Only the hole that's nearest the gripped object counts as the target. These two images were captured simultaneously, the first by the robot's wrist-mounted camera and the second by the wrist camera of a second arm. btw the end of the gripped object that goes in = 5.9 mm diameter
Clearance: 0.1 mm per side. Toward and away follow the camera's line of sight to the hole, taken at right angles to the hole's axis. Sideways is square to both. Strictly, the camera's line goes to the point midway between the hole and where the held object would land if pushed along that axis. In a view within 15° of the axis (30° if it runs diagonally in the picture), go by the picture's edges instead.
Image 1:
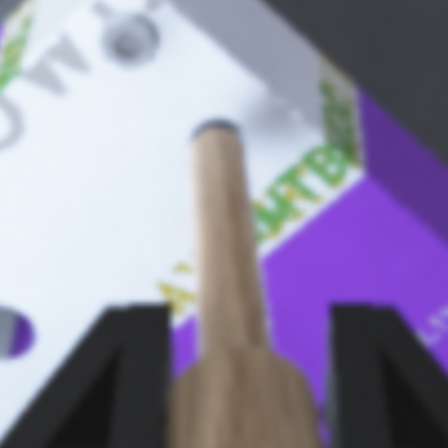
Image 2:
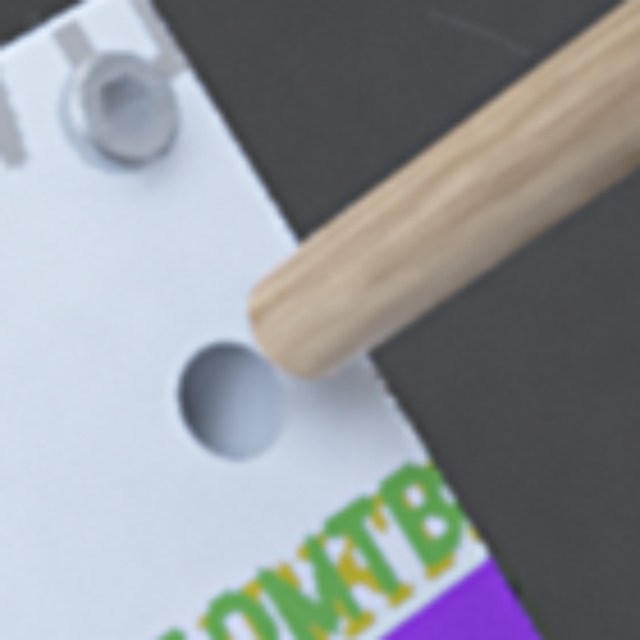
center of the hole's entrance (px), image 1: x=218, y=142
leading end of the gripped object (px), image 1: x=216, y=155
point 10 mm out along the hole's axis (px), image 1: x=216, y=196
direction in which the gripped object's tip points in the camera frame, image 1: [-0.06, -0.46, 0.89]
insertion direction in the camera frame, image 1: [0.00, -0.61, 0.80]
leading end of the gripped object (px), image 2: x=299, y=324
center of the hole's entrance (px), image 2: x=232, y=400
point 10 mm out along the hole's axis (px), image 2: x=328, y=353
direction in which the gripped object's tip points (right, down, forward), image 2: [-0.54, 0.34, 0.77]
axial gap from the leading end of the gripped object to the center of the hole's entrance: 0.63 cm
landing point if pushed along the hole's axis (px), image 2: x=239, y=354
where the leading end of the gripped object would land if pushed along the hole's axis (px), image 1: x=218, y=122
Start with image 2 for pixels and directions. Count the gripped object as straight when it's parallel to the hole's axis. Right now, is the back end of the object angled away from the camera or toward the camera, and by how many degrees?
Away from the camera, 9 degrees
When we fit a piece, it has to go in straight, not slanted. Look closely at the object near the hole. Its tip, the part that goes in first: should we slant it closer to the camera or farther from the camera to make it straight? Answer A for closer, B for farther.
B
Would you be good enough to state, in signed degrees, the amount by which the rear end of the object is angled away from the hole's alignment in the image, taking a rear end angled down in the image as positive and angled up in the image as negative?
-6°
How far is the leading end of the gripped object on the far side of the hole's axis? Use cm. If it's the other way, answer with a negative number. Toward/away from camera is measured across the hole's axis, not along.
+0.16
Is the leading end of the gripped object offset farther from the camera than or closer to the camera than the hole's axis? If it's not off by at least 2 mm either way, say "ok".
ok
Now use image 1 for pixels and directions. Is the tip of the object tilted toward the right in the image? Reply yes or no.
no
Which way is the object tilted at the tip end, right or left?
Left
